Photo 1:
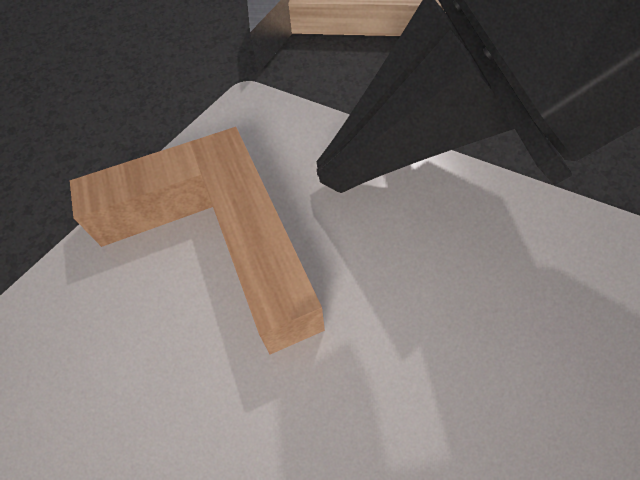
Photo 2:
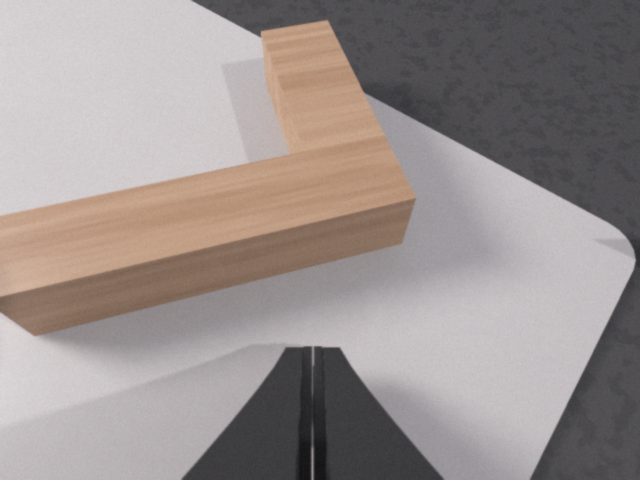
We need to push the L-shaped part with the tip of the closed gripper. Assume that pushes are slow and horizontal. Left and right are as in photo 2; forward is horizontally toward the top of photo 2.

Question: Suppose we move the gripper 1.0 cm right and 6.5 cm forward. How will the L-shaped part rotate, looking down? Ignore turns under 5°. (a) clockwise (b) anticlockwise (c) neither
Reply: b

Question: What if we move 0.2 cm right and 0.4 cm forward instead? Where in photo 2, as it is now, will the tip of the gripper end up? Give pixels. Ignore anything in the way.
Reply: (320, 356)

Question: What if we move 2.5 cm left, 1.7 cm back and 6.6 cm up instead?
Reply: (113, 357)

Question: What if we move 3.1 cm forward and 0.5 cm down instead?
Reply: (313, 275)
